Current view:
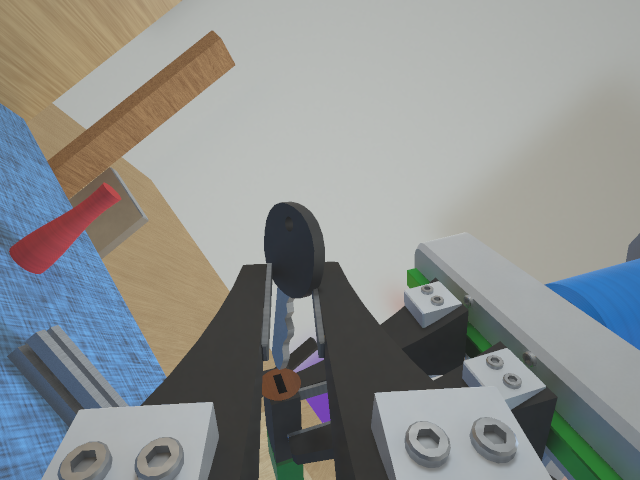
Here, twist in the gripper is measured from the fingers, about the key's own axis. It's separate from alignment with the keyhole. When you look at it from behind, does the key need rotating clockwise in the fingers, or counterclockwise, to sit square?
clockwise

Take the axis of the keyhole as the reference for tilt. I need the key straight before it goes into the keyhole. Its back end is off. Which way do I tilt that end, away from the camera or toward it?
Toward the camera.

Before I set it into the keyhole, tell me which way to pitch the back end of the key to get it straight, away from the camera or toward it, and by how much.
Toward the camera by 3.8°

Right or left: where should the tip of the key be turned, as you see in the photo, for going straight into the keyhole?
right

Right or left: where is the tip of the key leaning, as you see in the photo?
left

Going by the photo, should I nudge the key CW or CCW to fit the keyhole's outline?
Nudge it 15.4° CW.

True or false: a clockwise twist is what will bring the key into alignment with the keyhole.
True

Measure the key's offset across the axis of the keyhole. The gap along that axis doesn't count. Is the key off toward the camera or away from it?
toward
